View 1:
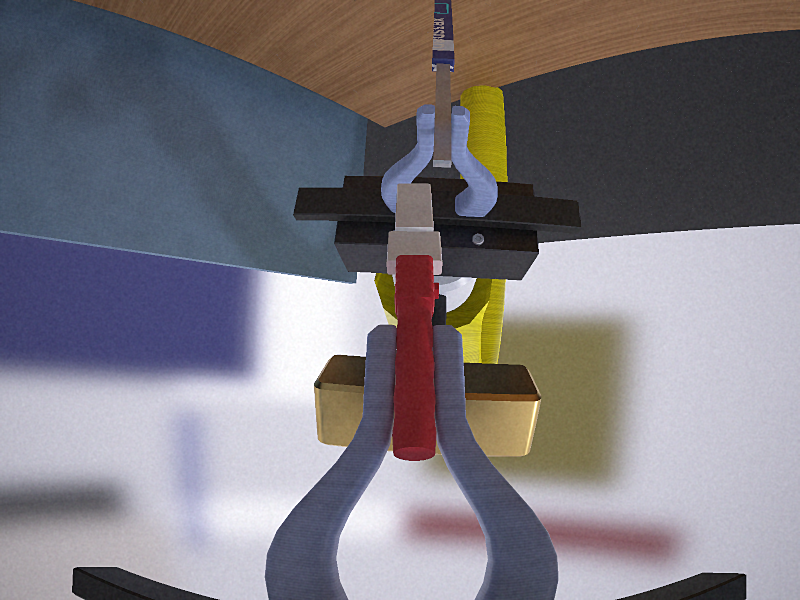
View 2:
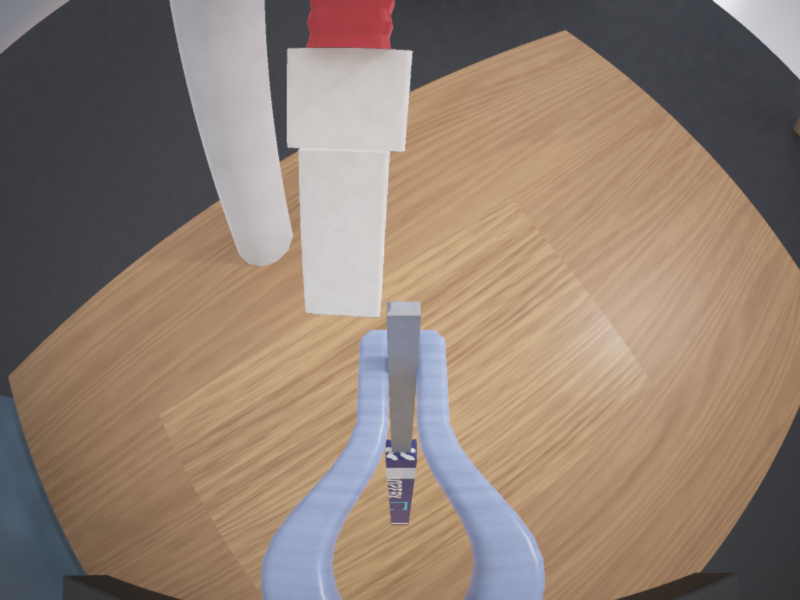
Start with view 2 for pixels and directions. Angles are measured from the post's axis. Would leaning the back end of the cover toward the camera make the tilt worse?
No
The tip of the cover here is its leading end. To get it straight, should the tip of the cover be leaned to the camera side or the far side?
Lean it 14.1° to the far side.
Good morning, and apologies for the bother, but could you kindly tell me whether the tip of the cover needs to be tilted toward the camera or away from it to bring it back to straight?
Away
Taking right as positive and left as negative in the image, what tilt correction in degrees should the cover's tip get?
5.0°
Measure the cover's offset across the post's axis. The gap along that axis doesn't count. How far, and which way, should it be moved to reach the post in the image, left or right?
8.1 mm right
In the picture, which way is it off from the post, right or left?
left
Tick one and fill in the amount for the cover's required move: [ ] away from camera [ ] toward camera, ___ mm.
Away from camera, 4.6 mm
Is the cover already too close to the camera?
Yes
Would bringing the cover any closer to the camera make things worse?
Yes
